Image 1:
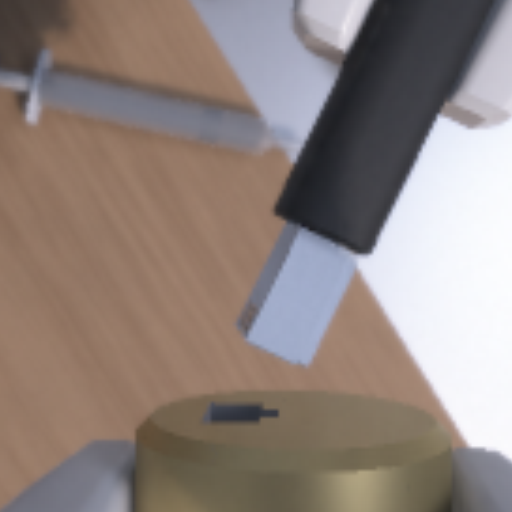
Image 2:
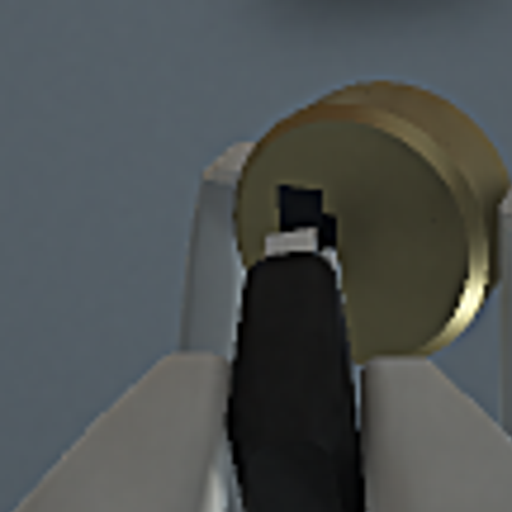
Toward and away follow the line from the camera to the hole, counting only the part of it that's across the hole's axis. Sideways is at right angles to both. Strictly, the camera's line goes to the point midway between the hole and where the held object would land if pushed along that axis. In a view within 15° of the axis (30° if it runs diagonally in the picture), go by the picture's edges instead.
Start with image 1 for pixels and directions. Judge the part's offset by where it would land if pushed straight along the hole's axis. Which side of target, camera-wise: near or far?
Near.
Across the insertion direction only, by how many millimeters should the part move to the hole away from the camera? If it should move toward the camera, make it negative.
+3 mm
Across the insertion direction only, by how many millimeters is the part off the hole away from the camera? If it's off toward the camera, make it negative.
-3 mm
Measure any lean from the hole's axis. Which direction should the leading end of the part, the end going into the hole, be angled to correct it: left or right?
right
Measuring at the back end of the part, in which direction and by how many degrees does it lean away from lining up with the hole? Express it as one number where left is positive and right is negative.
-26°
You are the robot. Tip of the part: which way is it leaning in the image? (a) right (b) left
b
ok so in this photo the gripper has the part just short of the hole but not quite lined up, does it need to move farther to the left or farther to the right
farther to the left
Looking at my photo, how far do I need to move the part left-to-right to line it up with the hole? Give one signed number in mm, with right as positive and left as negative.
-4 mm
